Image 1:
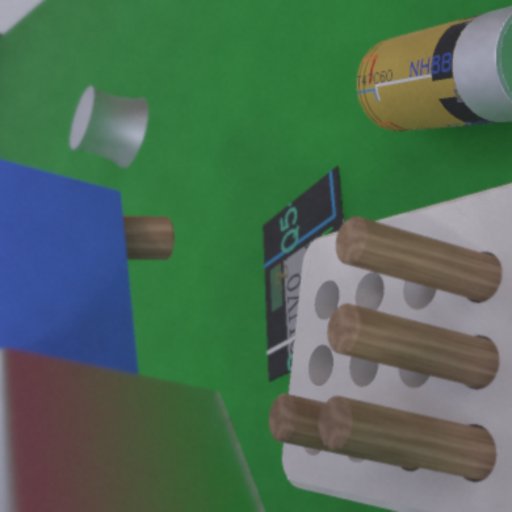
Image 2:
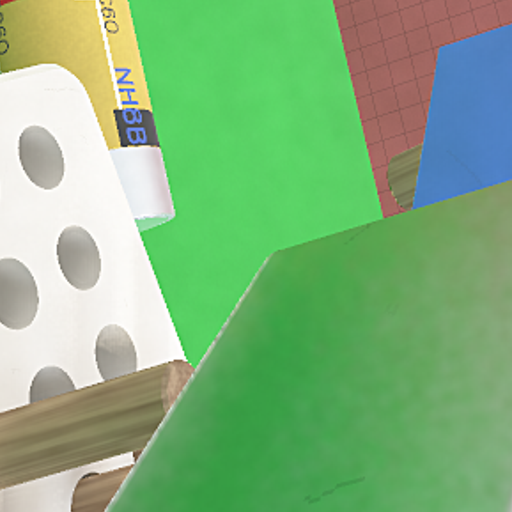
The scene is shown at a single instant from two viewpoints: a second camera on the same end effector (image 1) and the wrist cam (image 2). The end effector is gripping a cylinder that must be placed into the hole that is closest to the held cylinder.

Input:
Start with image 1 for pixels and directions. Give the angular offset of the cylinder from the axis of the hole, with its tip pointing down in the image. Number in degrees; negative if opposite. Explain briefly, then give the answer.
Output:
Tip at (168,238)
10 mm back along its center line: (112,237)
If it were straight, that would be at (115,224)
The difference has a component of 13.5 px down in the image
At about 5.86 px/mm, that's 13.5 / 5.86 = 2.3 mm
Its rear end leans asin(2.3 / 10) = 13° that way, so its tip points up in the image
Answer: -13

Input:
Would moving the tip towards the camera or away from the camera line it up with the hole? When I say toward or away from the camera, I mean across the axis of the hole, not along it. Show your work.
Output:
Image 1: tip at (168,238), hole at (369,293)
Image 2: tip at (405,185), hole at (79,257)
Let g be the gap along the axis, d the offset away from image 1's camera, and s the offset downward in image 1
s ≈ -0.3 mm
In image 1 it looks 33.4 mm out along the axis: 0.81 g + 0.59 d = 33.4
In image 2 it looks 3.8 mm across the axis (down is positive): -0.99 d - 0.15 s = 3.8
Solving: g = 44.0 mm, d = -3.8 mm
Answer: away

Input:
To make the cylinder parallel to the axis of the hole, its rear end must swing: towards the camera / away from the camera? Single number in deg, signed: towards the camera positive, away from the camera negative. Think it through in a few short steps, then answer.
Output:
Tip at (168,238)
10 mm back along its center line: (112,237)
If it were straight, that would be at (115,224)
The difference has a component of 1.2 px away from the camera
At about 1.79 px/mm, that's 1.2 / 1.79 = 0.7 mm
Its rear end leans asin(0.7 / 10) = 4° that way, so its tip points towards the camera
Answer: 4

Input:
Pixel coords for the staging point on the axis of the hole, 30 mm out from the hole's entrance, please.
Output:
(230,256)

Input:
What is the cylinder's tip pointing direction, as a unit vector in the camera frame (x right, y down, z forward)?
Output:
[0.99, 0.03, 0.17]

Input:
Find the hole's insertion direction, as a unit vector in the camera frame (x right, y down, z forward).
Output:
[0.94, 0.26, 0.23]

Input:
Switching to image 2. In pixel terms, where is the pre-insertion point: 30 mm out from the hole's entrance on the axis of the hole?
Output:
(292,188)

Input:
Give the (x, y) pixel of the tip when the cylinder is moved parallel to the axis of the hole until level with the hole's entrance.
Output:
(86,286)

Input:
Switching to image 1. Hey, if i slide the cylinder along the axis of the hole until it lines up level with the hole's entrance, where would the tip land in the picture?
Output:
(382,295)

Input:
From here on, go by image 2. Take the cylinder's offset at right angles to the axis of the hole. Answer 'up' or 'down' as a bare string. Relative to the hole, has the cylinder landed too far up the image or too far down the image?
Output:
down

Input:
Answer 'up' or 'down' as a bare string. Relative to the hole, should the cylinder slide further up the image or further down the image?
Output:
up
